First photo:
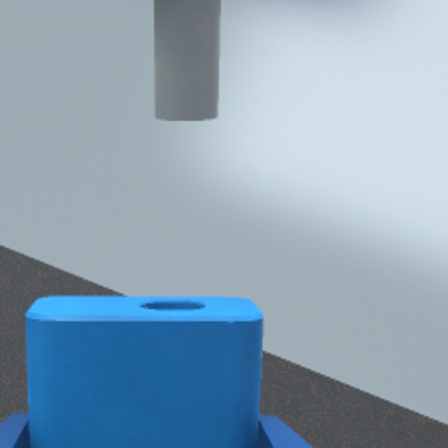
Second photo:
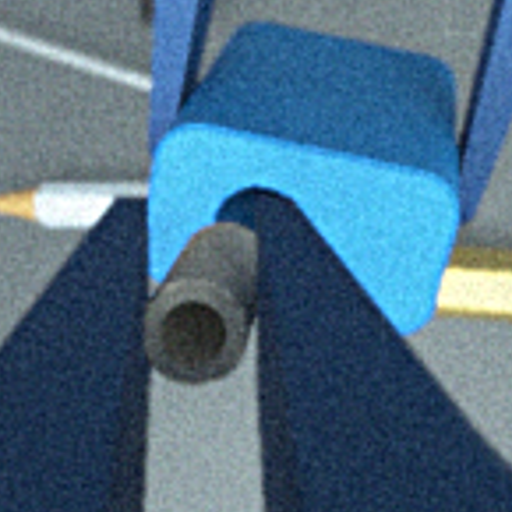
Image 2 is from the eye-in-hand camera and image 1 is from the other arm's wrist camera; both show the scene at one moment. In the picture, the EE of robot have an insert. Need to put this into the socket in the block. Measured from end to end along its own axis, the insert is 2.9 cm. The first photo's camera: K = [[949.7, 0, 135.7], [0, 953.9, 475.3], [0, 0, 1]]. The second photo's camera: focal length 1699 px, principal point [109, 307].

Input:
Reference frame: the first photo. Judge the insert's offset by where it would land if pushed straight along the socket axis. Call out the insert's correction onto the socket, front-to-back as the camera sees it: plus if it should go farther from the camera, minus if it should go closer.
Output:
+3.4 mm
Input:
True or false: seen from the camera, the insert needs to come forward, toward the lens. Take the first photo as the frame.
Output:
False
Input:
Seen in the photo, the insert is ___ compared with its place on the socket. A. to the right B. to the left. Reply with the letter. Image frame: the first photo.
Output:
A
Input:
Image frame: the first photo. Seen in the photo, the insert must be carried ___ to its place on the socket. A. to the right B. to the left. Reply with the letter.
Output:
B
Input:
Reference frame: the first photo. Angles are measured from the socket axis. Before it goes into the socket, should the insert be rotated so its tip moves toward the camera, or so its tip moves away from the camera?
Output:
It should be rotated so its tip moves toward the camera.
